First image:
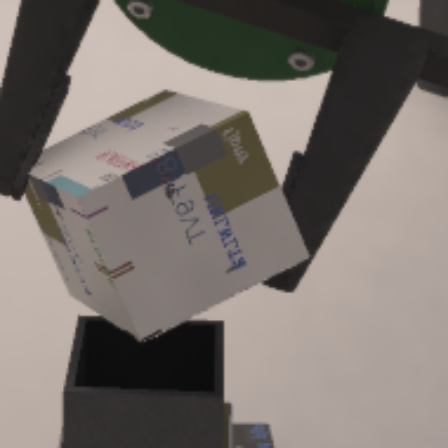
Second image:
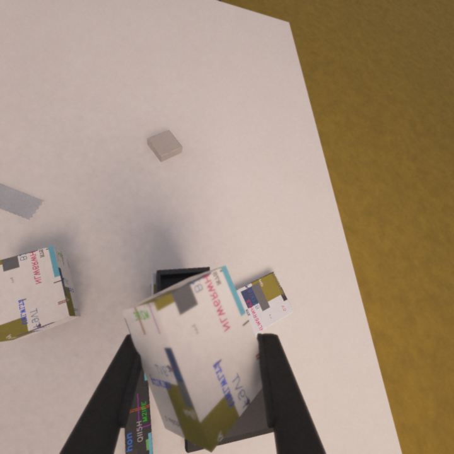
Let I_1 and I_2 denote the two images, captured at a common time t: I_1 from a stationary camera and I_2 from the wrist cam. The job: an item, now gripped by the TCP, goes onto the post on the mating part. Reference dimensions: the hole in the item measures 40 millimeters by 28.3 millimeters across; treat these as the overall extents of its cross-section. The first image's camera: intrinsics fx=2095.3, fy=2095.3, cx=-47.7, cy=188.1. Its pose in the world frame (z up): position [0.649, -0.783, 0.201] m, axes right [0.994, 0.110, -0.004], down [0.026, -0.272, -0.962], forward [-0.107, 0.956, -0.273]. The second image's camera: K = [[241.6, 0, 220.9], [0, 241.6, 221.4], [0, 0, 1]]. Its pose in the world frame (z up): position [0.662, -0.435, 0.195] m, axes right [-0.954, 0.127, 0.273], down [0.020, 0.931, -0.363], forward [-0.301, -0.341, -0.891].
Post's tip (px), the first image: [147, 354]
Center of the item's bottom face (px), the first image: [184, 278]
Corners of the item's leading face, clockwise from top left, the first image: [70, 296], [220, 220], [310, 257], [142, 343]
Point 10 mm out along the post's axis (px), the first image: [148, 299]
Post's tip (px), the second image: [186, 308]
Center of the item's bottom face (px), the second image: [177, 342]
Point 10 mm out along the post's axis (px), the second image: [189, 307]
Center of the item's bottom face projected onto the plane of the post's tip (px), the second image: [175, 341]
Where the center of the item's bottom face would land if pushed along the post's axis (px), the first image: [182, 330]

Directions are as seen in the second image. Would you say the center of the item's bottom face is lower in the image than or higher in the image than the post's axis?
Lower

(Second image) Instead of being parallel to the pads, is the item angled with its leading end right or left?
Left

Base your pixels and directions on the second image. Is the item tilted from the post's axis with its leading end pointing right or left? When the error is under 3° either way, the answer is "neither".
Left

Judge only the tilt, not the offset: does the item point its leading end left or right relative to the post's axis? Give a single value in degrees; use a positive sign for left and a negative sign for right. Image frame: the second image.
+24

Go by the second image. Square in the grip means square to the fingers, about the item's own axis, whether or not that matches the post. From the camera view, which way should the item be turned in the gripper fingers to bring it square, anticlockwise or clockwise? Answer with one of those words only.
clockwise

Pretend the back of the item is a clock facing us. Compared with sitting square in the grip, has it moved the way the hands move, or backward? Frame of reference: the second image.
It has moved backward, 30°.

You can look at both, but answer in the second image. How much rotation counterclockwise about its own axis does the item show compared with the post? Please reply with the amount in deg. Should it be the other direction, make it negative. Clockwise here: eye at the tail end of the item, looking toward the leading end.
+21

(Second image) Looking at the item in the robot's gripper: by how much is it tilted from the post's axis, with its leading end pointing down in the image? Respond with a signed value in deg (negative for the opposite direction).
+3

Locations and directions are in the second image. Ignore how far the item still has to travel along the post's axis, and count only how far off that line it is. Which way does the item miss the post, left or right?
left

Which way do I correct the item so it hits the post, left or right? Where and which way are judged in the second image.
right
